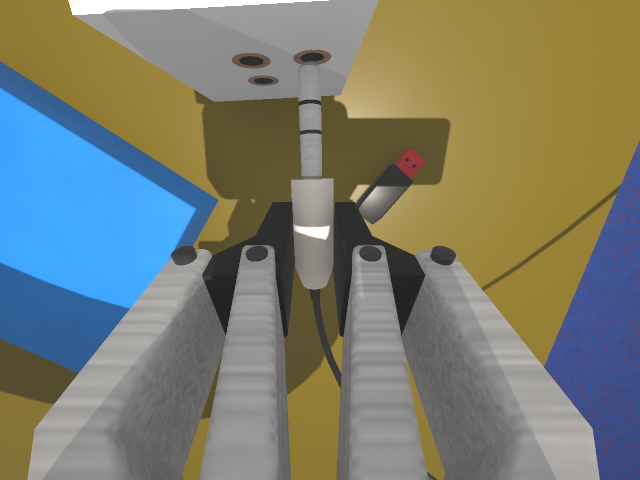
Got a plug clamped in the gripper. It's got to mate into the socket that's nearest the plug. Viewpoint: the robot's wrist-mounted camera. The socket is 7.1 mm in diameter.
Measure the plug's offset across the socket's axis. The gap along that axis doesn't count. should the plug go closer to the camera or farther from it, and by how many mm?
farther from the camera, 6.1 mm
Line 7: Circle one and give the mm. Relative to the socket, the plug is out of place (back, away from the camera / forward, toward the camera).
Forward, toward the camera, 6.1 mm
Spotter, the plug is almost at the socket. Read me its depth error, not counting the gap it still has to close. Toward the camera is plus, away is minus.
+6.1 mm
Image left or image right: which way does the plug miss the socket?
Image left
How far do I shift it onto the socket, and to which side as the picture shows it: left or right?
1.1 mm to the right
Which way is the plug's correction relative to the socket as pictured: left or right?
Right
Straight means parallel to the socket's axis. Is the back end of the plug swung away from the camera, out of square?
No
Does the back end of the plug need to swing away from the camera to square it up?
Yes
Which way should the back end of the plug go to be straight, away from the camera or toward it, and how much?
Away from the camera, 2 degrees.
